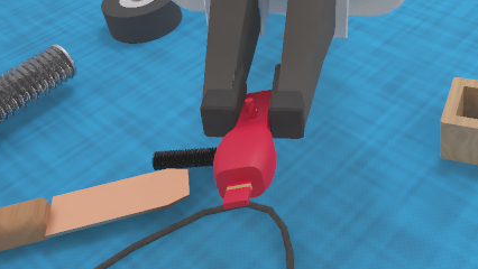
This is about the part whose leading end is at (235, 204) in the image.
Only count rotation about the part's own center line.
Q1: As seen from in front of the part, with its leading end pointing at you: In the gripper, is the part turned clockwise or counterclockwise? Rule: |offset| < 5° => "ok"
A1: counterclockwise

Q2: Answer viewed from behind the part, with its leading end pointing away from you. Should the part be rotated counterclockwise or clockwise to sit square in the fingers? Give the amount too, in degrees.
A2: 11° counterclockwise

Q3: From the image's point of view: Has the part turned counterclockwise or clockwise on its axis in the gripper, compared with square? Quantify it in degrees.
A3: 11° counterclockwise

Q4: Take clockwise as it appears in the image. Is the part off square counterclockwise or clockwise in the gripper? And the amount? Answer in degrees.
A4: 11° counterclockwise
